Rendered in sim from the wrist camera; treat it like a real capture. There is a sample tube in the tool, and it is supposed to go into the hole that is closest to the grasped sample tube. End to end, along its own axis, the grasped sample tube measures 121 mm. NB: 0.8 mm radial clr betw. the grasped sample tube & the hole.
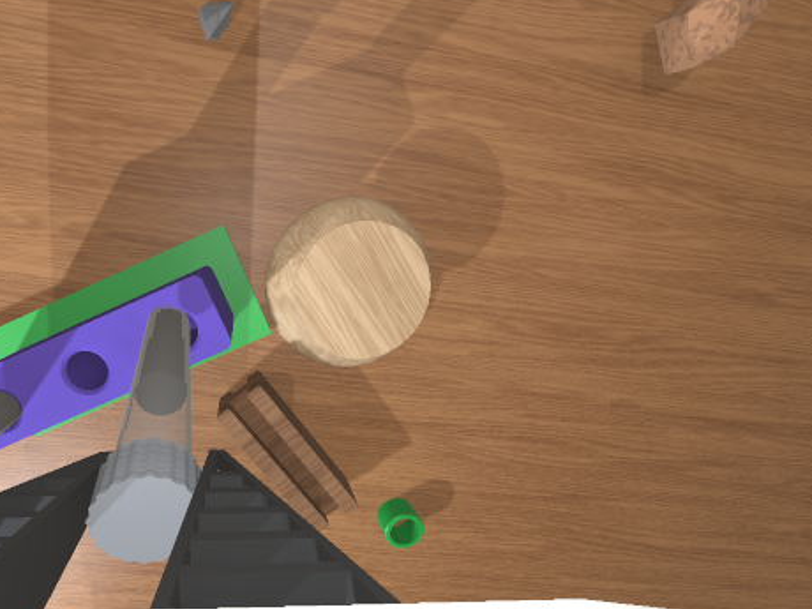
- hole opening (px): (176, 331)
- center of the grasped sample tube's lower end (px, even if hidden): (168, 323)
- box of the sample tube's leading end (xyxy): [149, 306, 187, 340]
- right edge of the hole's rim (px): (197, 331)
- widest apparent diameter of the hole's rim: 43 px
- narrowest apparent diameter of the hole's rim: 40 px
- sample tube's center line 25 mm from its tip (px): (166, 344)
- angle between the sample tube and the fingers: 14°
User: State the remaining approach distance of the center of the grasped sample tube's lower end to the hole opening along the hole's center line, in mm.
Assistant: Can't tell exactly from nearly end-on: about 0 to 20 mm. A look from the side would help.
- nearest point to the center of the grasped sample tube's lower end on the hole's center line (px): (173, 335)
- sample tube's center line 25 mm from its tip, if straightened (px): (158, 336)
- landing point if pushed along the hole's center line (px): (171, 320)
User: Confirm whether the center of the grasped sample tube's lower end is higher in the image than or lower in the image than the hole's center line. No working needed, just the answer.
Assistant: higher
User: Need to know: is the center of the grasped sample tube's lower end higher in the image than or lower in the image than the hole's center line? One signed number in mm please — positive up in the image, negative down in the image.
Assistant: 5.4
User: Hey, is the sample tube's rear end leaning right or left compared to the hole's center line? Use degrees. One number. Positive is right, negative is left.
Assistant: 6
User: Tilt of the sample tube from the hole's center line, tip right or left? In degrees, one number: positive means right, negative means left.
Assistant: -6
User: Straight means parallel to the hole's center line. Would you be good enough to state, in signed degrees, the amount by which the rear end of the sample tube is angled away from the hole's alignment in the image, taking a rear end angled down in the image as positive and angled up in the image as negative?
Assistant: +8°
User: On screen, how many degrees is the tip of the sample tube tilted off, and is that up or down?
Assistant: 8°, up
